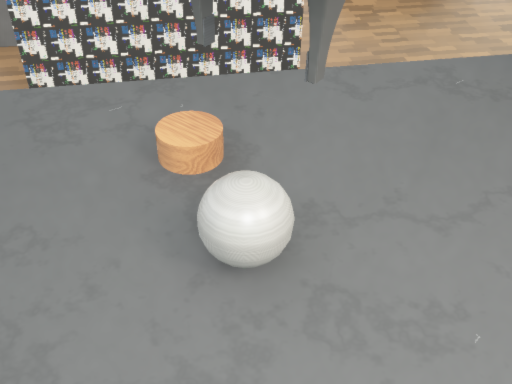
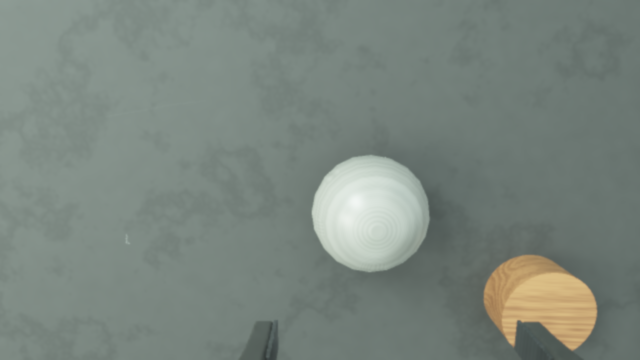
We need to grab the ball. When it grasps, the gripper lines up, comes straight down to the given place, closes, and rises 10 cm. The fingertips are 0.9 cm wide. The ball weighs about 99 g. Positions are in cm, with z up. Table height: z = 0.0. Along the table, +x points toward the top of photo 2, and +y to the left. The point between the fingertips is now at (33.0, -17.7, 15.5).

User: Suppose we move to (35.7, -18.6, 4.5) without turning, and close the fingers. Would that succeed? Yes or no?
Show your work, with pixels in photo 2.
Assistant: Open fingertips: (316, 175) and (440, 175)
Their height above the table: 4.5 cm
Way in: clear.
The fingers overlap it by 1.6 cm from their tips.
They meet a corner or a slope.
That's too steep for friction to hold.
Answer: No

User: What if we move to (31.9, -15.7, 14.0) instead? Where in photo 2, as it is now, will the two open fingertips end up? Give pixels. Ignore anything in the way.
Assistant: (226, 336) and (432, 336)
